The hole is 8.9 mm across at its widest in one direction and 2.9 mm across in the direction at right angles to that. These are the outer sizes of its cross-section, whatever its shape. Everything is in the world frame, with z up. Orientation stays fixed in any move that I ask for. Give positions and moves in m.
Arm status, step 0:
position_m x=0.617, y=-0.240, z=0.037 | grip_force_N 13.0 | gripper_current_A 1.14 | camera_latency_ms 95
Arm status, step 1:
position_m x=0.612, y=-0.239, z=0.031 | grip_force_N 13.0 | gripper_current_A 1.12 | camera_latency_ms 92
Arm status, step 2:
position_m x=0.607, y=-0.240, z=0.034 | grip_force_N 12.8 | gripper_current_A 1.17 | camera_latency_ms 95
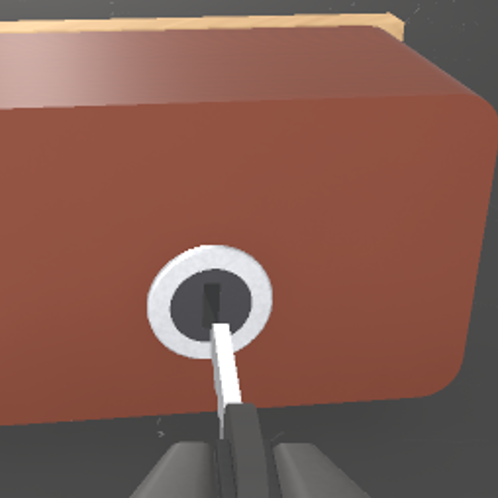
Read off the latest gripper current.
1.17 A
